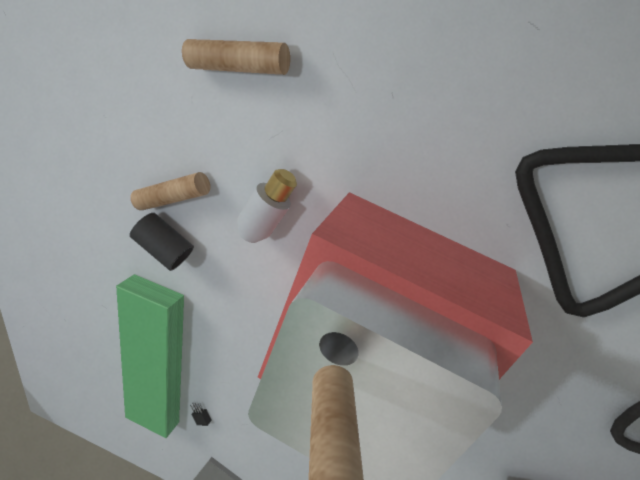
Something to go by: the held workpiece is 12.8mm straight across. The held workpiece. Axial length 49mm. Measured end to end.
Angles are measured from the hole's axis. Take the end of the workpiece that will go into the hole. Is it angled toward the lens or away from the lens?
Away from the lens

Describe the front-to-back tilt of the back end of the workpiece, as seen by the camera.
Leaning toward the camera

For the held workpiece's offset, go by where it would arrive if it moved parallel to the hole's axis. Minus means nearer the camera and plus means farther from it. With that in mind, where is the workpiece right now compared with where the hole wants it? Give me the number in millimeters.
+5.1 mm

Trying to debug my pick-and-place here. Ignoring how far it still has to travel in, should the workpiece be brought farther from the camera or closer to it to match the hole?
Closer

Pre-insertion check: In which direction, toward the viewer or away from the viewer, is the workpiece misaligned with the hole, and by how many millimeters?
Away from the viewer, 5.1 mm

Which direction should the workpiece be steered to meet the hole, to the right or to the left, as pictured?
It should be steered to the left.

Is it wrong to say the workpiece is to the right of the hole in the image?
No

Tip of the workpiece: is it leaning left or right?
Left.

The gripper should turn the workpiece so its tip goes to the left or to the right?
So the tip goes to the right.
